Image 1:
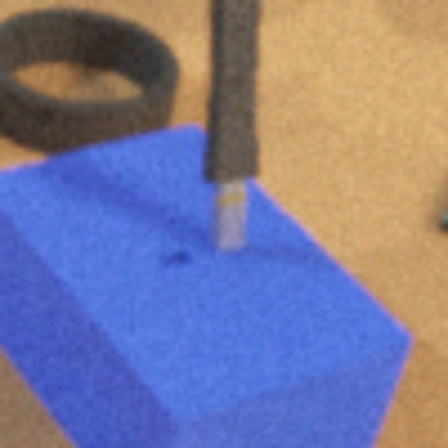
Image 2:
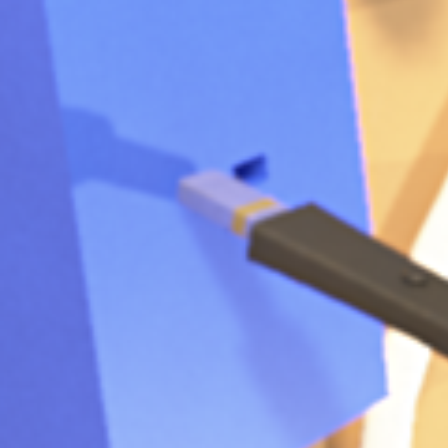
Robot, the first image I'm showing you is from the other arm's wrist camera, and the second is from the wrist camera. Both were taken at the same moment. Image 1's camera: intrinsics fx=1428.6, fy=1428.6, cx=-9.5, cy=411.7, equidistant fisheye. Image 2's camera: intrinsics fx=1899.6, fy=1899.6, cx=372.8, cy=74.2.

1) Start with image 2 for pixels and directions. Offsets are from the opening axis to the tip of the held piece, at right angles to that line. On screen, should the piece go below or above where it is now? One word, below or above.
above
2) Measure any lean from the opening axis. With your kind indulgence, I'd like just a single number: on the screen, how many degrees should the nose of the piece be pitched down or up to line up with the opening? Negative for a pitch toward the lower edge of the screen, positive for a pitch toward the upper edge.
-19°
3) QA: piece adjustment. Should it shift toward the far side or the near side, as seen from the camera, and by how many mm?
Far side, 8.2 mm
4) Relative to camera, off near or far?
Near
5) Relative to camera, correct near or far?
Far
